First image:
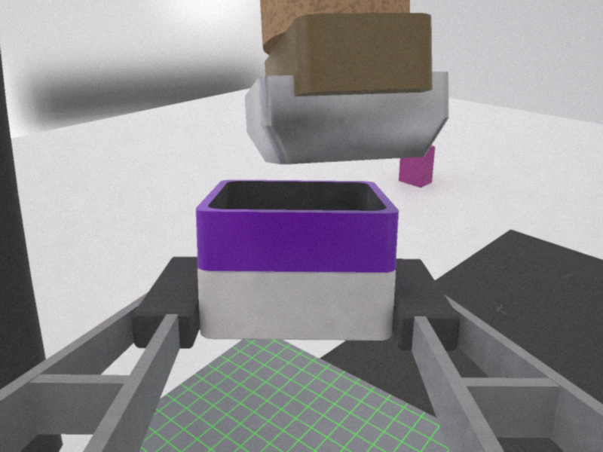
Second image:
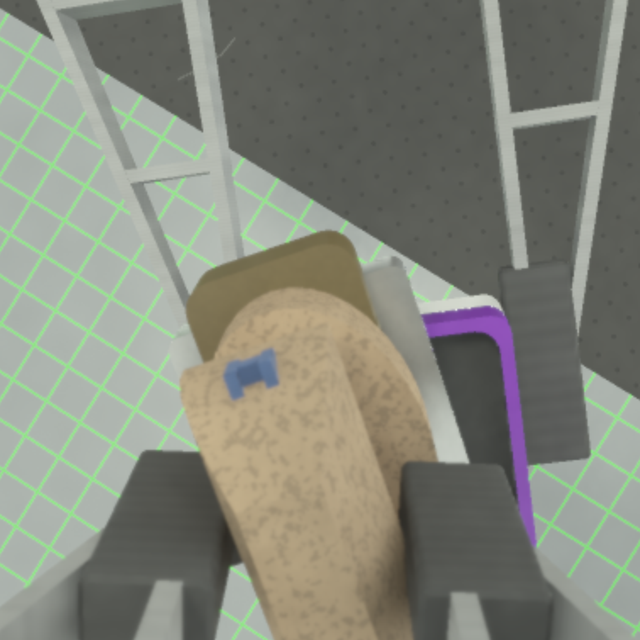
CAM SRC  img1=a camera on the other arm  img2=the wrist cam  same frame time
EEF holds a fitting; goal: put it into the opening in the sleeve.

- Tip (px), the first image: (337,159)
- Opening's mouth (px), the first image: (297,193)
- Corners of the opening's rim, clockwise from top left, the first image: (228,180), (366,182), (389,211), (204,209)
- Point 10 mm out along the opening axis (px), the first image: (298,144)
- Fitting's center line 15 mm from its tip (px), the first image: (334,72)
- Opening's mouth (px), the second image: (394,458)
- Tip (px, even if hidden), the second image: (325,387)
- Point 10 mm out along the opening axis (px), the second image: (392,478)
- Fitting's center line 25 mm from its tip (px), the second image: (322,450)
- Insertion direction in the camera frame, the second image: [0.07, -0.19, 0.98]
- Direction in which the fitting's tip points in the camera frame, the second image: [0.00, -0.27, 0.96]
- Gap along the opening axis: 0.0085 m
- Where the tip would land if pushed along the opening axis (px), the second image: (330,375)
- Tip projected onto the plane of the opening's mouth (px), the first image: (336,206)

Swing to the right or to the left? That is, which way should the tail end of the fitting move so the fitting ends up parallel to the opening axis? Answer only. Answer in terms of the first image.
Right

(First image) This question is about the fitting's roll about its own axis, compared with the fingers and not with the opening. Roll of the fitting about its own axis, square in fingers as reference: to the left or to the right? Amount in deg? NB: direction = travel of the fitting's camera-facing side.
Right, 21 deg

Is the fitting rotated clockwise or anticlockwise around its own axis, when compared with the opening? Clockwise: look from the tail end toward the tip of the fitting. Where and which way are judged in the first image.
Anticlockwise

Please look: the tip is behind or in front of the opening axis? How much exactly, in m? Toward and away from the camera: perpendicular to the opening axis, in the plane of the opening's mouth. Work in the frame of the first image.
In front, 0.0125 m

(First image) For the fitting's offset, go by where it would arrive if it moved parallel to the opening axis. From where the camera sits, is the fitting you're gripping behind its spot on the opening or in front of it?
In front

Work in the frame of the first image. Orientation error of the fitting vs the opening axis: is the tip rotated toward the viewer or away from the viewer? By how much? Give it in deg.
Toward, 5 deg

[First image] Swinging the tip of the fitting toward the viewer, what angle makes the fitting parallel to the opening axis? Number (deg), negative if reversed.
-5
